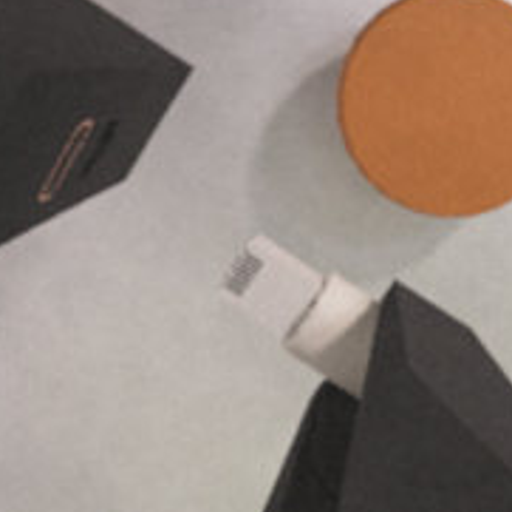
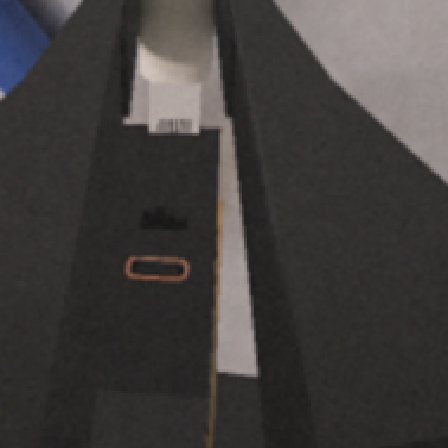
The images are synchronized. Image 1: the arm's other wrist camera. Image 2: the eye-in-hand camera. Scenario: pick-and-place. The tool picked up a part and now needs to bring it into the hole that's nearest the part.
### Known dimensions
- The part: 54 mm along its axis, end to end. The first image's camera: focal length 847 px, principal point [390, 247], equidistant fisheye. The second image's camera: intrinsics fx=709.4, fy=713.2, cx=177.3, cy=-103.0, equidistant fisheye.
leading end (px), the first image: [236, 261]
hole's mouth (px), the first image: [98, 149]
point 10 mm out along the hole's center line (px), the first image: [143, 179]
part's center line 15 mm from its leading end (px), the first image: [305, 309]
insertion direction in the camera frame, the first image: [-0.83, -0.54, -0.15]
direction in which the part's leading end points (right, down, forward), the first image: [-0.81, -0.56, -0.16]
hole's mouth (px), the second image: [164, 220]
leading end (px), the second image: [174, 125]
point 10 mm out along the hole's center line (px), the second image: [163, 191]
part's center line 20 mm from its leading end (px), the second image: [176, 51]
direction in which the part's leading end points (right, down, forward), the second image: [-0.03, 0.96, 0.26]
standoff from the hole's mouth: 31.9 mm
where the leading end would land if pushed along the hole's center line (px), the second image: [174, 224]
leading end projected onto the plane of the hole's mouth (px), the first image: [88, 163]
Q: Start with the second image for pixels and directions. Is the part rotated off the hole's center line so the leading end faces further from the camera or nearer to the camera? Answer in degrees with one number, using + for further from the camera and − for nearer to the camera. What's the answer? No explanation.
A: 0
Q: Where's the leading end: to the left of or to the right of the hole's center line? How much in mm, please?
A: 2.7 mm right
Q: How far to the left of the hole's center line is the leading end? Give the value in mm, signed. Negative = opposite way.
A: -2.7
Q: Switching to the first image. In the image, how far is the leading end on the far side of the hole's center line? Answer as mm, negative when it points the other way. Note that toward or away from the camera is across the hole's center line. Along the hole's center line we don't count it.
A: -0.8
